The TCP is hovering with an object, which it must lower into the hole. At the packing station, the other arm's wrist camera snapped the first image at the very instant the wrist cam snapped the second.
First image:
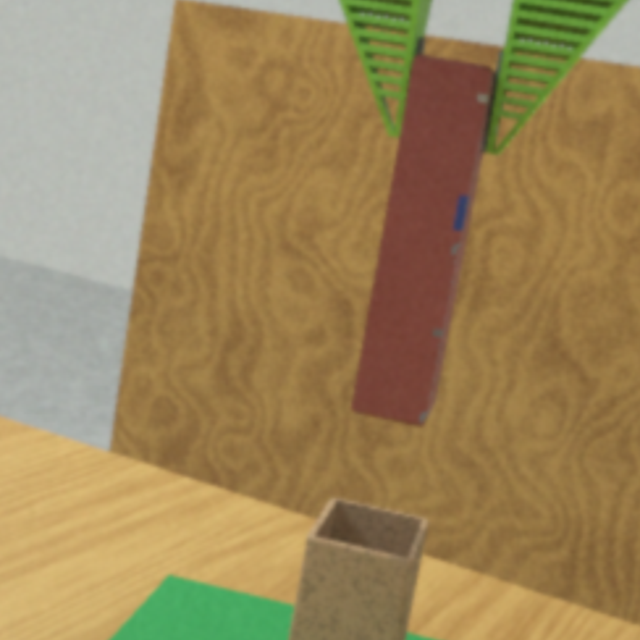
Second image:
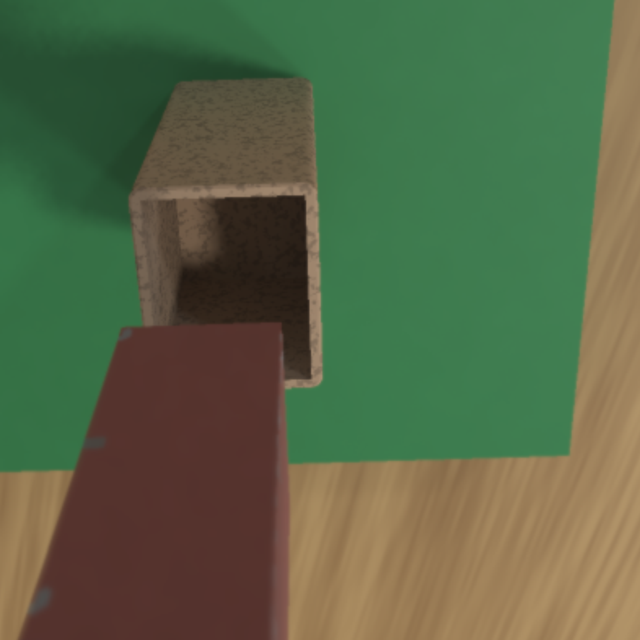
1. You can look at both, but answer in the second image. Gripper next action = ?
It's lined up and straight, so push it straight in.

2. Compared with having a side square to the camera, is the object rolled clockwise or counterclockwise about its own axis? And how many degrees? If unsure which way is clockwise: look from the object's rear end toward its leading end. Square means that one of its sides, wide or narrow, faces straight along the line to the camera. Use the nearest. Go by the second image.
11° counterclockwise
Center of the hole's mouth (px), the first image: (370, 527)
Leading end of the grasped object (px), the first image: (393, 409)
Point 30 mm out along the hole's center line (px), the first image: (391, 416)
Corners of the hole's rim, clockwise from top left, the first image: (336, 499), (422, 519), (407, 558), (313, 536)
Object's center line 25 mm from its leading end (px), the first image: (411, 313)
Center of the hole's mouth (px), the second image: (229, 293)
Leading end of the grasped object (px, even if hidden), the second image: (210, 413)
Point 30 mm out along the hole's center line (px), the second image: (214, 404)
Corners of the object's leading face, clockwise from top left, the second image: (132, 330), (273, 325), (281, 489), (151, 493)
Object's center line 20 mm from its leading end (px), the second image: (194, 521)
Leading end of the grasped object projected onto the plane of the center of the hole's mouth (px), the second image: (227, 294)
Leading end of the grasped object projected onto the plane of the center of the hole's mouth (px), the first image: (371, 527)

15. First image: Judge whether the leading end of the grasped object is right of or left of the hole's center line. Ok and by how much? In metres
0.0004 m right
